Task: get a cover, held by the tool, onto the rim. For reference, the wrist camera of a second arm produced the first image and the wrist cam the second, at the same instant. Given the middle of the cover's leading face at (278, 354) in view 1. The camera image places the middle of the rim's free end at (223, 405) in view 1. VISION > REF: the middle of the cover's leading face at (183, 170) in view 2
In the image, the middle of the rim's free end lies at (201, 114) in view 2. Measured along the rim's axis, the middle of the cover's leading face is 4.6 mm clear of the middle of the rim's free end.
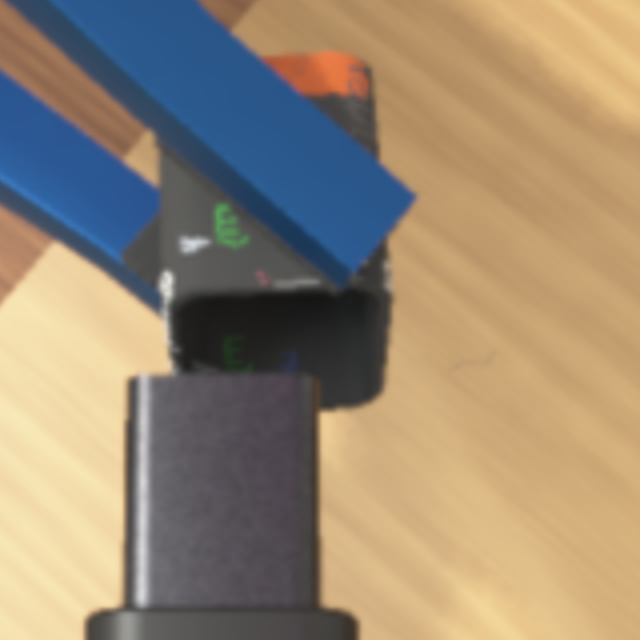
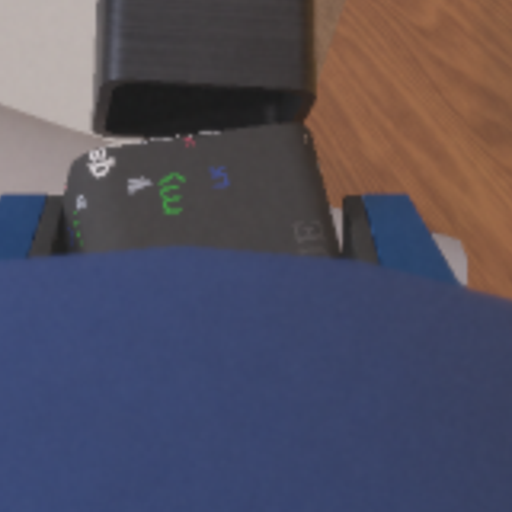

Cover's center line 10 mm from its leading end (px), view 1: (273, 262)
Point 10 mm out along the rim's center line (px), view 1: (223, 303)
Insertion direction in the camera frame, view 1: [0.00, 0.96, -0.27]
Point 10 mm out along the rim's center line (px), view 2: (200, 202)
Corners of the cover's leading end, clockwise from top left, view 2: (72, 149), (318, 116), (279, 188), (57, 220)
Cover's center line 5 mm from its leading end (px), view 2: (192, 212)
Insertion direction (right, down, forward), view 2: [-0.01, -0.90, 0.44]
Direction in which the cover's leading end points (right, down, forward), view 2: [-0.22, -0.87, 0.44]
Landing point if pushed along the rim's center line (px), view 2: (184, 131)
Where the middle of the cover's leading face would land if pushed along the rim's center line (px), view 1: (279, 402)
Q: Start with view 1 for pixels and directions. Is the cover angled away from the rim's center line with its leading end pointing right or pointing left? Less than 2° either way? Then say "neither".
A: Right
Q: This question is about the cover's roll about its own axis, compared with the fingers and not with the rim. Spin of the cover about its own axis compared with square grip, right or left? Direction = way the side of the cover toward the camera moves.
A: Left
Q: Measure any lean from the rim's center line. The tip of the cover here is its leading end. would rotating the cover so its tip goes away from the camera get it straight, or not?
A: yes
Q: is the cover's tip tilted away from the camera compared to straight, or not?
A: no
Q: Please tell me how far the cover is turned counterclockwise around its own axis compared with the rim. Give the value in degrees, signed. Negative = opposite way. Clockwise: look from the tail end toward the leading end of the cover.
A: -1
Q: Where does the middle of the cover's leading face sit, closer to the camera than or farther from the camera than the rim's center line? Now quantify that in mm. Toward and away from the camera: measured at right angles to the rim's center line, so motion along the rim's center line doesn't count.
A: 1.2 mm closer
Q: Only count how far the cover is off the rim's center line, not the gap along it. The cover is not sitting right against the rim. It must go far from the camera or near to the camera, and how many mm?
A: Far from the camera, by 1.2 mm.
